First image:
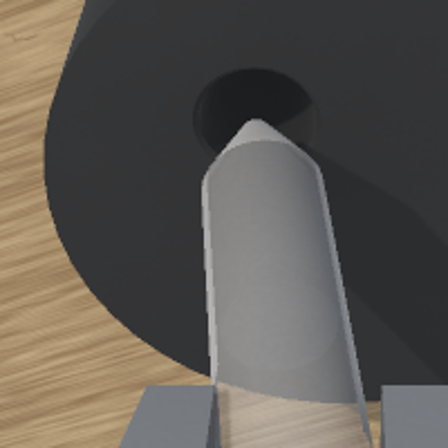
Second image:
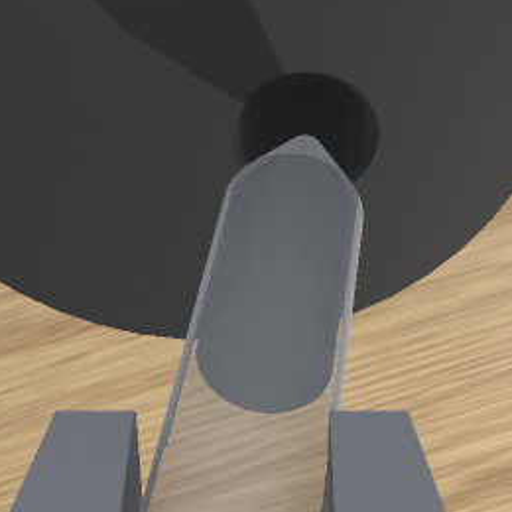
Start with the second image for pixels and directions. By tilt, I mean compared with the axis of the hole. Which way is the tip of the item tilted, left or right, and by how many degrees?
Right, 6.7 degrees
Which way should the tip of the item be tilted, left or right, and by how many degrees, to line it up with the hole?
Left, 6.7 degrees
